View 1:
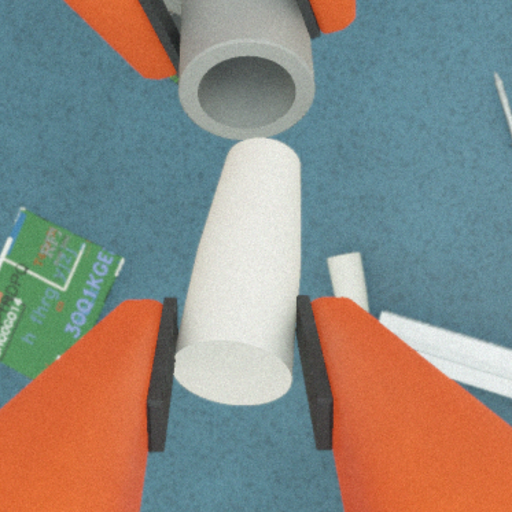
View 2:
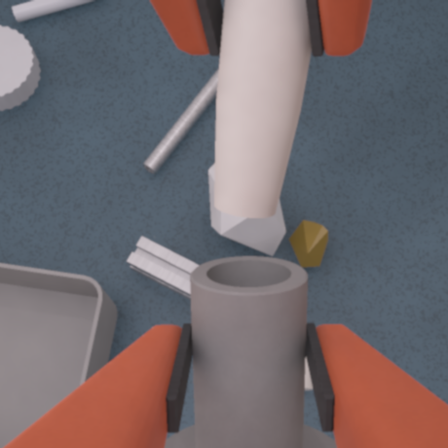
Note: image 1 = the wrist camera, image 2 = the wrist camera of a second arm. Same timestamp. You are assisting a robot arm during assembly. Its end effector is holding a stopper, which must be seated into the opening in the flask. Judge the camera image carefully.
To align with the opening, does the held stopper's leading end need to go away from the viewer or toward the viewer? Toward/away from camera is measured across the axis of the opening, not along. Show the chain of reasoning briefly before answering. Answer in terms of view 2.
View 2: leading end at (244, 208), opening at (248, 273)
View 1: leading end at (263, 164), opening at (246, 93)
Let g be the gap along the axis, d the offset away from view 2's camera, and s the offset to the right in view 2
s ≈ -0.7 mm
In view 2 it looks 12.4 mm out along the axis: 0.95 g + 0.32 d = 12.4
In view 1 it looks 11.4 mm out along the axis: 0.68 g + 0.7 d + 0.21 s = 11.4
Solving: g = 11.1 mm, d = 5.7 mm
Final answer: toward

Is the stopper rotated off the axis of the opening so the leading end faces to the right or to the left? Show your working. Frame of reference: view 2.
Leading end at (244, 208)
30 mm back along its center line: (266, 43)
If it were straight, that would be at (244, 41)
The difference has a component of 22.4 px to the right
At about 5.69 px/mm, that's 22.4 / 5.69 = 3.9 mm
Its tail end leans asin(3.9 / 30) = 7° that way, so its leading end points to the left
Final answer: left

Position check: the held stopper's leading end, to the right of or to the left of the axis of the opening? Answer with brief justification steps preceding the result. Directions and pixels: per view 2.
Leading end at (244, 208), opening at (248, 273)
Gap along the axis ≈ 11.2 mm
Pushed straight in, it lands at (245, 264)
Its miss has a component of 3.8 px to the left
Scale that way ≈ 5.17 px/mm
Offset = 3.8 / 5.17 = 0.7 mm
Final answer: left

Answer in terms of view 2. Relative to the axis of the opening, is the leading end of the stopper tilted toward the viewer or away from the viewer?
away

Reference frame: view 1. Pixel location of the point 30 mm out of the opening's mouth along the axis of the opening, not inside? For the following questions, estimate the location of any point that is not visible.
(251, 236)

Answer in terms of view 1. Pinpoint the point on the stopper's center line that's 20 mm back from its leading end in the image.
(248, 262)

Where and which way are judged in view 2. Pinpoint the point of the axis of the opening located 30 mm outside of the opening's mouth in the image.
(248, 110)

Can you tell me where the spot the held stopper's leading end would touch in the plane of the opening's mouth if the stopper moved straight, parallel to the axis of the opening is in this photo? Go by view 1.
(261, 115)

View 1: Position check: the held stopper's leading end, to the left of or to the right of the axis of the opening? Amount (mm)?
2.2 mm right

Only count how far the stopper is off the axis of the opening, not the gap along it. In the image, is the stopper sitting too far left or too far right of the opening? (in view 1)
Right
